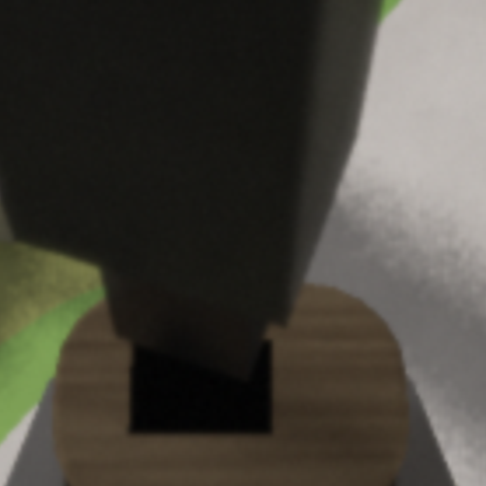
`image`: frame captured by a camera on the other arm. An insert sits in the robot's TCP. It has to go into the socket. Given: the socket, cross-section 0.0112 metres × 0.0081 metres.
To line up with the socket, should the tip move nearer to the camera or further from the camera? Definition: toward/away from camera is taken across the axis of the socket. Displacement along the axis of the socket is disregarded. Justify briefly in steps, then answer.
Tip at (197, 320), socket at (201, 386)
Gap along the axis ≈ 9.1 mm
Pushed straight in, it lands at (201, 369)
Its miss has a component of 16.9 px further from the camera
Scale that way ≈ 11.83 px/mm
Offset = 16.9 / 11.83 = 1.4 mm
So: Nearer
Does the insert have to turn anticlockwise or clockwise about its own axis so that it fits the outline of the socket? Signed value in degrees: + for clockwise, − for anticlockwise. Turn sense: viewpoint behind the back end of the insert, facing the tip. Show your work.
Across its tip, its midline runs from (136, 300) to (260, 340)
Matched to the socket, that would run from (131, 320) to (264, 320)
So it's rolled about 20° clockwise
So: -20
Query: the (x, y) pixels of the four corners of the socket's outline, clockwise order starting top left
(131, 338), (272, 338), (273, 435), (128, 435)
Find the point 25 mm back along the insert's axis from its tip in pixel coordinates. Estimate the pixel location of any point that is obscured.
(182, 97)
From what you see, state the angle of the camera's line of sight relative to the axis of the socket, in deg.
22°
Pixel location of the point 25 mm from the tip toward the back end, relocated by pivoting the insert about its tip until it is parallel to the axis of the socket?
(182, 100)
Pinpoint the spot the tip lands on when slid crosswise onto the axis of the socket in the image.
(197, 338)
